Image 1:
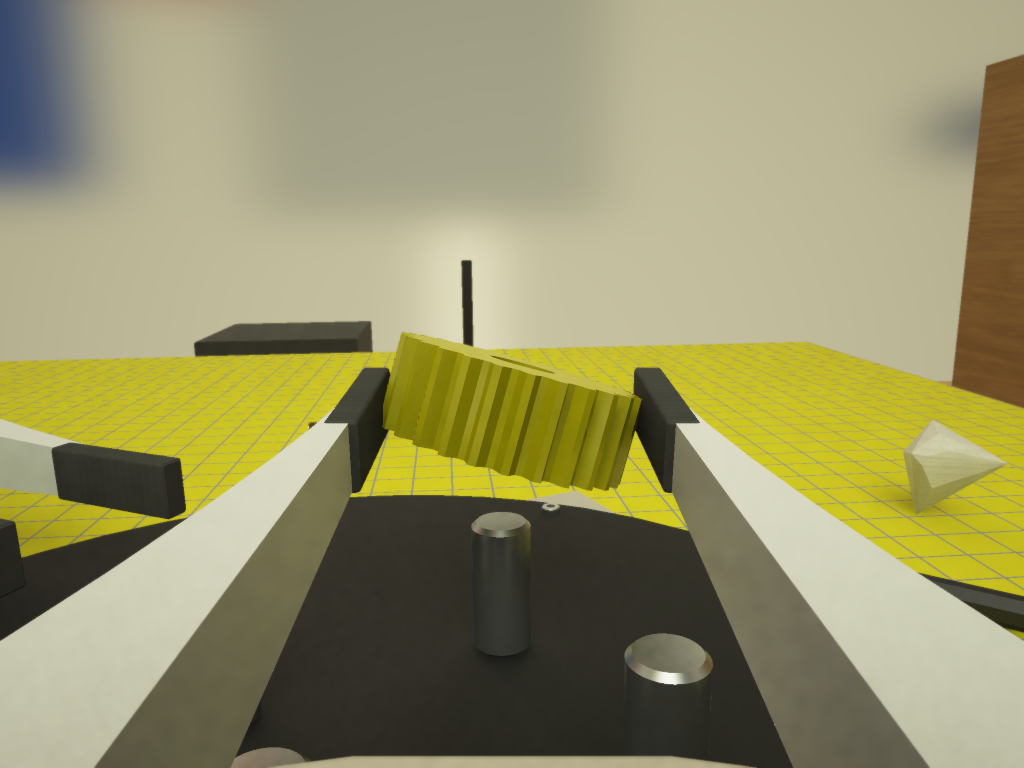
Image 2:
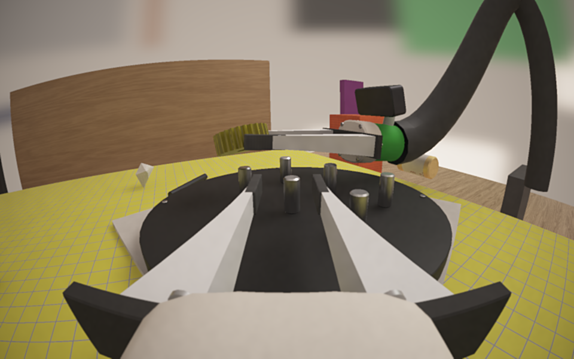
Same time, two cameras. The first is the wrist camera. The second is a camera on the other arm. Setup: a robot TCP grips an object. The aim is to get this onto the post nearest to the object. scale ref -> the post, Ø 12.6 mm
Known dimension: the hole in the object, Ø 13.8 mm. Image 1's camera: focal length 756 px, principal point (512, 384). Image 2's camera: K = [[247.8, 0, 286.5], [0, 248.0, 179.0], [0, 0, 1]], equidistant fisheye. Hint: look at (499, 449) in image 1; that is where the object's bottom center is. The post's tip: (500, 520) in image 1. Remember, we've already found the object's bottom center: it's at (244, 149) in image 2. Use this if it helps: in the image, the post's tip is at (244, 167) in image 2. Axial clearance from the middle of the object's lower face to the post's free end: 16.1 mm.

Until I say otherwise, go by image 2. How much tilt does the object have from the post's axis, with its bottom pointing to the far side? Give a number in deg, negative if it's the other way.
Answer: -14
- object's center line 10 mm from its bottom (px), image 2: (241, 139)
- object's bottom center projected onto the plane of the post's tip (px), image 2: (245, 166)
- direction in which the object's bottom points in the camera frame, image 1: [-0.26, 0.96, 0.08]
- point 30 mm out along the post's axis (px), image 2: (242, 134)
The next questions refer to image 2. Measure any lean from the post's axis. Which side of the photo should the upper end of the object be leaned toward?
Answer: The right.
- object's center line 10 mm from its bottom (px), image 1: (512, 402)
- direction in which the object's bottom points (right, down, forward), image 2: [0.23, 0.97, 0.07]
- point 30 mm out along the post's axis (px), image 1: (498, 382)
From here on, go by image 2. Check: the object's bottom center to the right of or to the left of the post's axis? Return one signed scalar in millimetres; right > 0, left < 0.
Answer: +0.9
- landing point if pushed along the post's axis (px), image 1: (500, 522)
